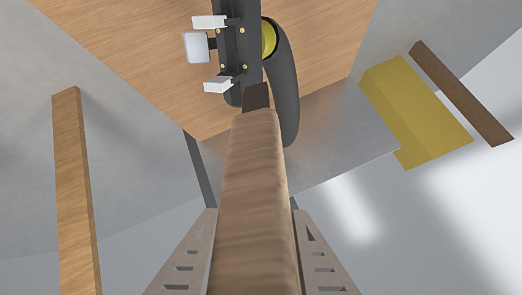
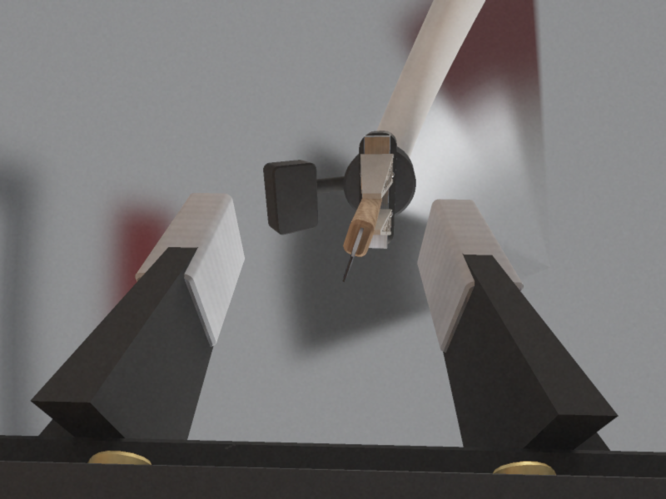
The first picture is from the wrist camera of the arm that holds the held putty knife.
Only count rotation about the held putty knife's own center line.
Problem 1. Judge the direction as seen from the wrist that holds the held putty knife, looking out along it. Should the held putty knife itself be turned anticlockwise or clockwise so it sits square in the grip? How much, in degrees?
clockwise, 18°

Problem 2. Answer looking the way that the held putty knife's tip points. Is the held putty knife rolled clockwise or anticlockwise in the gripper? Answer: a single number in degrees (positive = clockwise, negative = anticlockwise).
-18

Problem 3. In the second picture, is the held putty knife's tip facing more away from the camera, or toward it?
toward

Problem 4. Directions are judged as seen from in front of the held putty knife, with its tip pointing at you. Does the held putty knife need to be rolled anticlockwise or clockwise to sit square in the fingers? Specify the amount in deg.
anticlockwise, 18°
